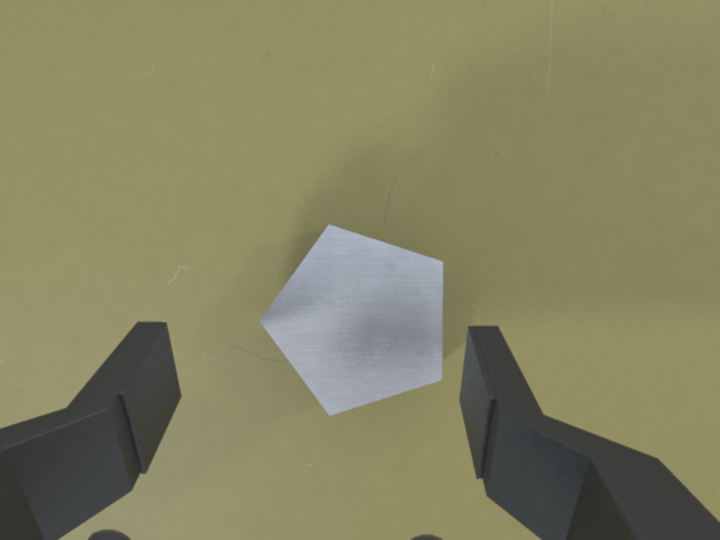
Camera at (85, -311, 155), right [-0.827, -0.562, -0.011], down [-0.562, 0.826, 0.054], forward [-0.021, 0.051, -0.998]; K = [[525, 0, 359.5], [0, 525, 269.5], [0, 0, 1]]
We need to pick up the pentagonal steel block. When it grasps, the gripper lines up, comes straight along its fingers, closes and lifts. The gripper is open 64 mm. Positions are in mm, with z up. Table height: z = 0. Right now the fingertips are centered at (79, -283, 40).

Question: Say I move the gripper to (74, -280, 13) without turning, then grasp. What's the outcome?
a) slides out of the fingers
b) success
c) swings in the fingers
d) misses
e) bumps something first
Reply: a
